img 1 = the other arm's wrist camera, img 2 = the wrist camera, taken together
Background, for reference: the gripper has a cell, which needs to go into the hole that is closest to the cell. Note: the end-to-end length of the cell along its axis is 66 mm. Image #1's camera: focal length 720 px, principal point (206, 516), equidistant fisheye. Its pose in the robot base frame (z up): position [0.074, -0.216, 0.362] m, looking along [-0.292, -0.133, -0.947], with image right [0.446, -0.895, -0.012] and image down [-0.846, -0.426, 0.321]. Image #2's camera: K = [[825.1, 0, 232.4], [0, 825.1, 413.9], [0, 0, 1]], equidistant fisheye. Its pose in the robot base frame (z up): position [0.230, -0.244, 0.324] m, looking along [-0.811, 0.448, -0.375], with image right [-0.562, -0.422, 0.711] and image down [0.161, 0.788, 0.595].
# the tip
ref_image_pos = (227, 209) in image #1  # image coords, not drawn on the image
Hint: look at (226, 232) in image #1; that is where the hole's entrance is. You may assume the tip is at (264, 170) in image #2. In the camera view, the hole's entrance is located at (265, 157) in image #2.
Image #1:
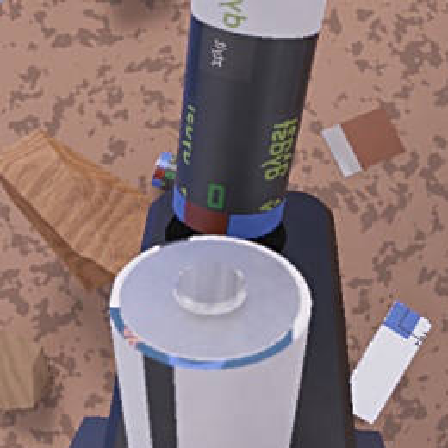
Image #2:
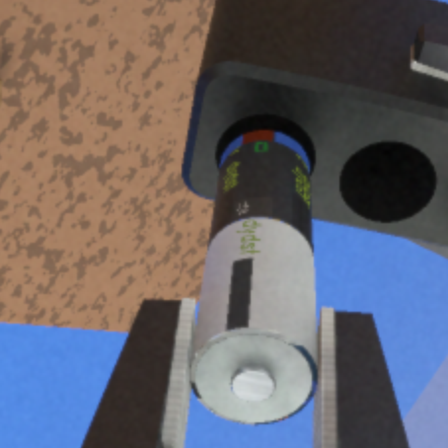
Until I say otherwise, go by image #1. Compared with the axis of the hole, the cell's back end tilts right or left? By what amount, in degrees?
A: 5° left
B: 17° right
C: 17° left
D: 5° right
D
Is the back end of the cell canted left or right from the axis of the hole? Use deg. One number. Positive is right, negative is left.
5
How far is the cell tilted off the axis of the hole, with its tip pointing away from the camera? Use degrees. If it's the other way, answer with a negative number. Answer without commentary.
0
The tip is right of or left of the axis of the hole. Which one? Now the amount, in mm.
right, 0.1 mm
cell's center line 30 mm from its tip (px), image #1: (251, 47)
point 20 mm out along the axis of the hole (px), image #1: (228, 133)
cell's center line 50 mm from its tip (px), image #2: (257, 316)
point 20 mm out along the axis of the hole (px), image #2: (262, 212)
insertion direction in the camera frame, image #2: [0.06, -0.76, 0.65]
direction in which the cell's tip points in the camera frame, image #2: [0.06, -0.69, 0.72]
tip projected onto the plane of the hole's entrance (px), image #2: (265, 157)
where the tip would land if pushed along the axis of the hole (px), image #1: (226, 232)
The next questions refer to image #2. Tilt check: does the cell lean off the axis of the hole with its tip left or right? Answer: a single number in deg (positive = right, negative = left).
0
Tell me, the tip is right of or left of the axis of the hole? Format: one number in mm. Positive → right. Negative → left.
0.0
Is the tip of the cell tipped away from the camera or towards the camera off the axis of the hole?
away
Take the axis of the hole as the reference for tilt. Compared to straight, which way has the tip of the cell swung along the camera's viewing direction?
Away from the camera
